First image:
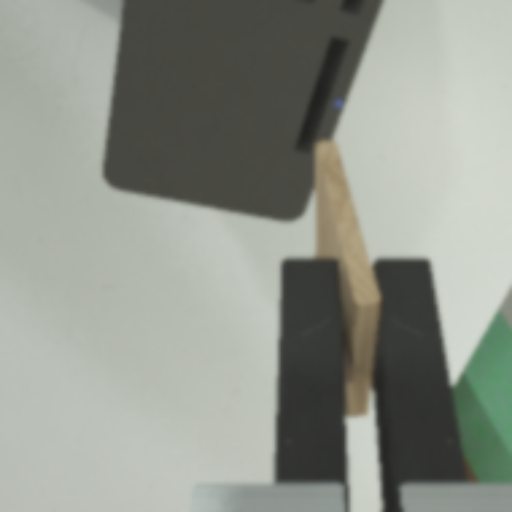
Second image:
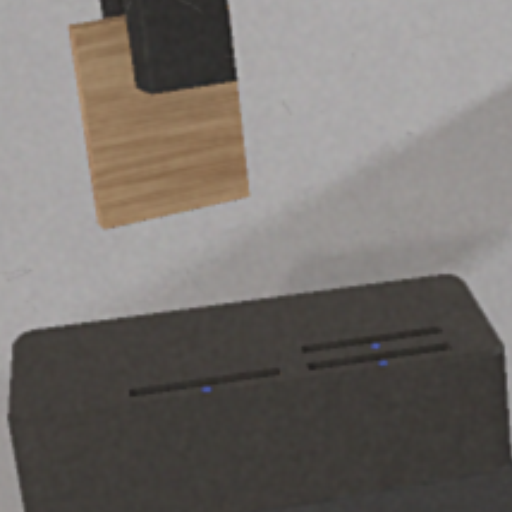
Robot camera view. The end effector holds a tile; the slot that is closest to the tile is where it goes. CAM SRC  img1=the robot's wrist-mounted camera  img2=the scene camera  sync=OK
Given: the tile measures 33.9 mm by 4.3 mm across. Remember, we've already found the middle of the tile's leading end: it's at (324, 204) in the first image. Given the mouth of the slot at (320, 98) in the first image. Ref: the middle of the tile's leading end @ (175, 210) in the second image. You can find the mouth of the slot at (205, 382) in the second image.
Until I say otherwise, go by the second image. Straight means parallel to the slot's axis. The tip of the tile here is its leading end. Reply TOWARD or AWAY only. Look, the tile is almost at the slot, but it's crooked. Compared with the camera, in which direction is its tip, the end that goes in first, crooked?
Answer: AWAY
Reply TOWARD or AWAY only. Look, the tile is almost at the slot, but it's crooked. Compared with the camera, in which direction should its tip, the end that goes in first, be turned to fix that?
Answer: TOWARD
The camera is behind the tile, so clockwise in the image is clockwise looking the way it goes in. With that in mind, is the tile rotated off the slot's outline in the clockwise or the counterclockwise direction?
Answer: It's rotated off in the counterclockwise direction.
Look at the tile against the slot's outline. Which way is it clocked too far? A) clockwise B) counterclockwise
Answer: B
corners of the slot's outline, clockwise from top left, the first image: (331, 35), (349, 40), (310, 153), (293, 150)
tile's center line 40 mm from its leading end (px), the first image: (356, 341)
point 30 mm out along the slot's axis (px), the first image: (328, 167)
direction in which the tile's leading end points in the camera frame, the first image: [-0.14, -0.73, 0.67]
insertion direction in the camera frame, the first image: [-0.05, -0.72, 0.69]
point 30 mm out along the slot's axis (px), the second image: (189, 261)
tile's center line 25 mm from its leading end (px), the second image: (161, 105)
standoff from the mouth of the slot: 42.0 mm
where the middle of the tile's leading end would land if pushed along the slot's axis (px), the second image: (198, 381)
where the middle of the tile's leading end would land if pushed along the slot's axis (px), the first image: (314, 102)
